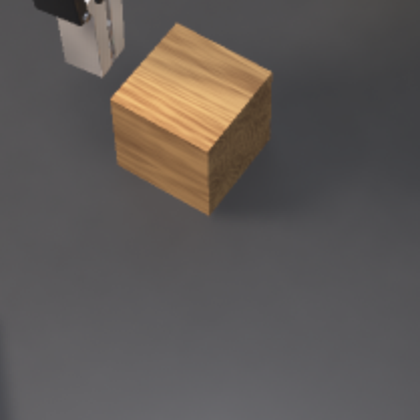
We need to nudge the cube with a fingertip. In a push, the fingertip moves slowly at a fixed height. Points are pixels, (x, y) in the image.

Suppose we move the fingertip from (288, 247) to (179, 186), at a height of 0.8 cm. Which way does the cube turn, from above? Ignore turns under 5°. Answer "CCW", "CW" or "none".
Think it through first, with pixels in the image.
In the image, it goes mostly left.
The center of mass is at (193, 119). Projected to the push's height, it's at (193, 142).
The push's line passes below the center of mass.
Pushing left, below the center of mass, turns it clockwise.
Answer: CW
